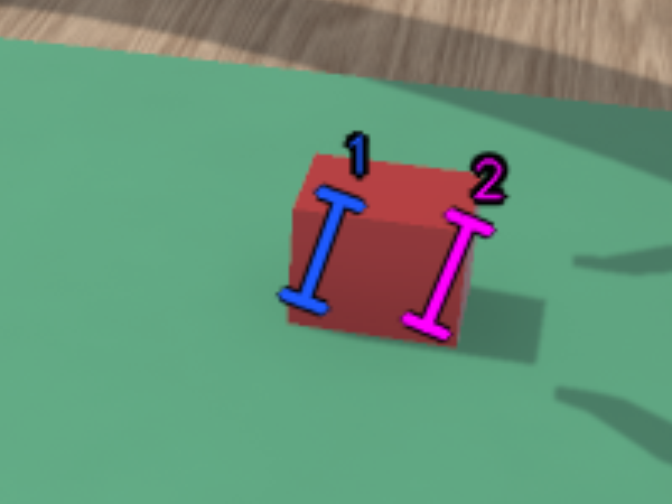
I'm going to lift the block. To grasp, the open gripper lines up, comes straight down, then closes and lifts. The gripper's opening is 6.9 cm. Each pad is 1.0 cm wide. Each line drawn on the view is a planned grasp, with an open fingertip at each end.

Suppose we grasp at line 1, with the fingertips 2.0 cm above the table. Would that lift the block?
Yes
